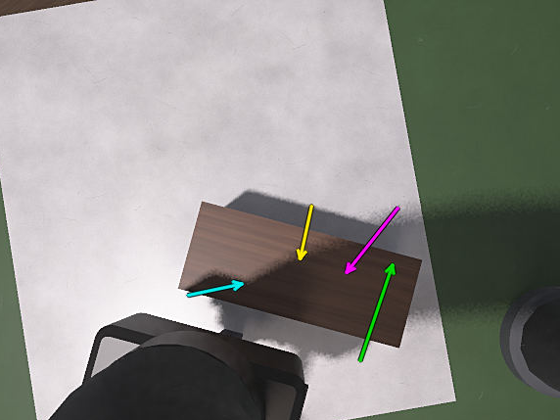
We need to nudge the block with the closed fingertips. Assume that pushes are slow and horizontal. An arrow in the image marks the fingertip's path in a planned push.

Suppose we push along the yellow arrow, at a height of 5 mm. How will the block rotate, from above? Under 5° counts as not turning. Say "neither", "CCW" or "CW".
neither

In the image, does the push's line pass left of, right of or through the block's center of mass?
Through it

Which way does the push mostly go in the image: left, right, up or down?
down

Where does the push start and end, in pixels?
From (311, 205) to (300, 258)
